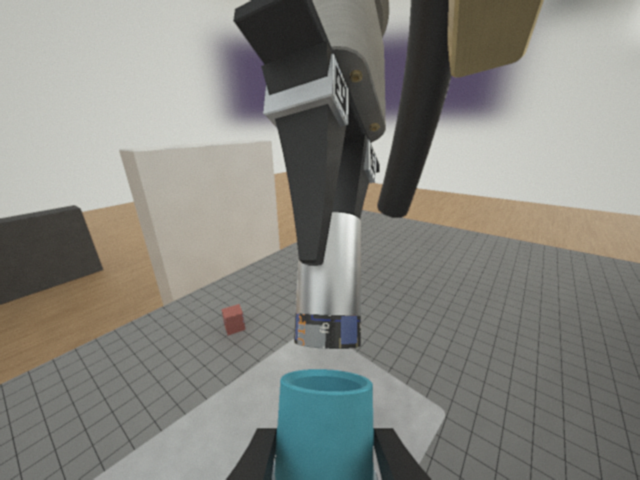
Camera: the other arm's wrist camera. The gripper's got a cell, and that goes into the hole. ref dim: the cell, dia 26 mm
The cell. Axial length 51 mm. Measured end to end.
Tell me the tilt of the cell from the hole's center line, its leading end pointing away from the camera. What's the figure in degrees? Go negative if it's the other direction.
0

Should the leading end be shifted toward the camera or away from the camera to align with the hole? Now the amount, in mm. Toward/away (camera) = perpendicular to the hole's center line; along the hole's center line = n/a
0.0 mm
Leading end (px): (327, 344)
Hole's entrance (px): (326, 379)
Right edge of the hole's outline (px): (361, 381)
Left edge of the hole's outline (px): (291, 377)
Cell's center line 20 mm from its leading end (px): (328, 292)
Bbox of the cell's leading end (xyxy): [293, 340, 360, 349]
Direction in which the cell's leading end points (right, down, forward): [-0.04, 0.97, -0.23]
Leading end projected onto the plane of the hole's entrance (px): (326, 379)
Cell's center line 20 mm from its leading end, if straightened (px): (328, 292)
